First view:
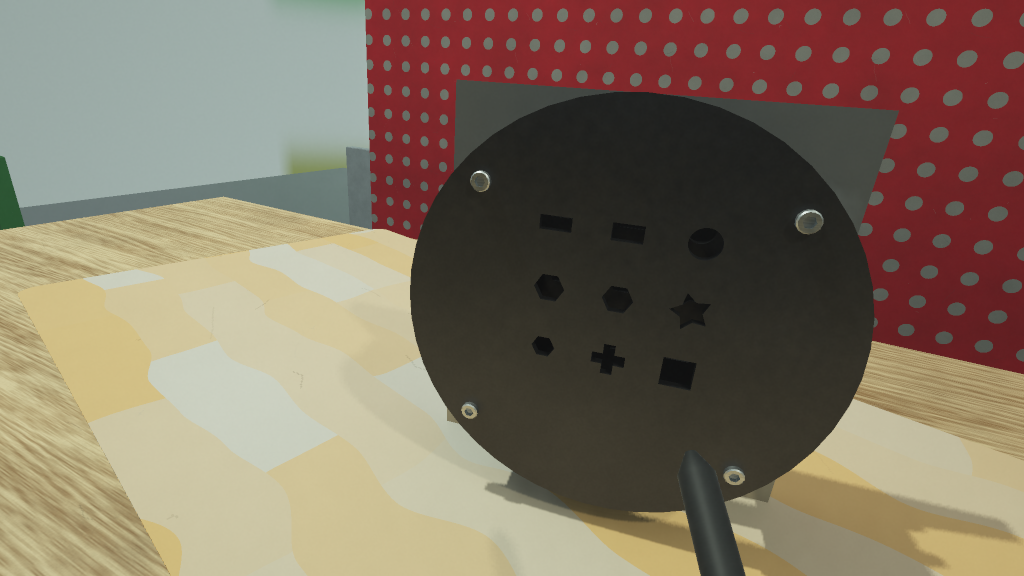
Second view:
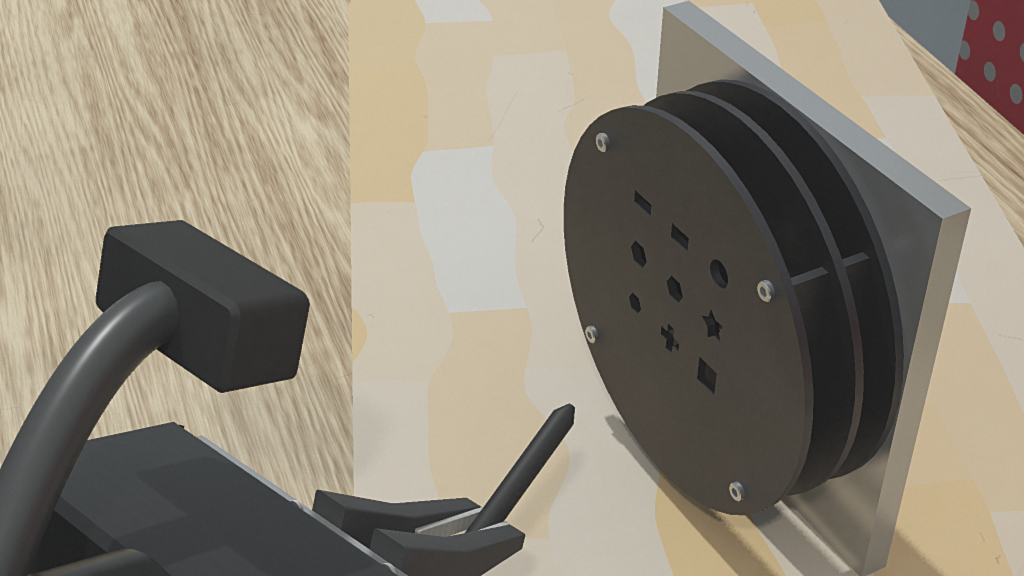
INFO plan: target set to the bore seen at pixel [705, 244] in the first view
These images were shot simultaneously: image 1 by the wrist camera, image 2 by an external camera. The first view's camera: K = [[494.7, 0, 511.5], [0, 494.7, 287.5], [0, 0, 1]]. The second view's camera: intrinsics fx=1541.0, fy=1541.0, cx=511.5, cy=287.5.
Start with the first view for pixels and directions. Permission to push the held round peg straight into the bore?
Not yet. Swing the held round peg's back end 9° left and 33° closer to the camera, pivoting on its tip. Move the held round peg 8.3 mm right and 28.3 mm closer to the camera. Then slide it straight in.
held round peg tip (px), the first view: [690, 452]
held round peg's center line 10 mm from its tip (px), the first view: [704, 506]
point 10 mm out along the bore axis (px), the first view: [708, 254]
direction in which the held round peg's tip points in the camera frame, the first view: [-0.02, -0.75, 0.66]
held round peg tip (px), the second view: [572, 405]
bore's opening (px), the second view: [719, 273]
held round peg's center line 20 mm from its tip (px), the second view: [531, 462]
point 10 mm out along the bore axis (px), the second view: [689, 284]
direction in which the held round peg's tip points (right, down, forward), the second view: [0.58, -0.77, 0.25]
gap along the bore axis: 47.6 mm
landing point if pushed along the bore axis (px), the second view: [710, 353]
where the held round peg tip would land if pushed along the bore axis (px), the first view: [684, 345]

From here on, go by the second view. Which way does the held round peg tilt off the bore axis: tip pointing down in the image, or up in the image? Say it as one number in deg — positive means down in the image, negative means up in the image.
-33
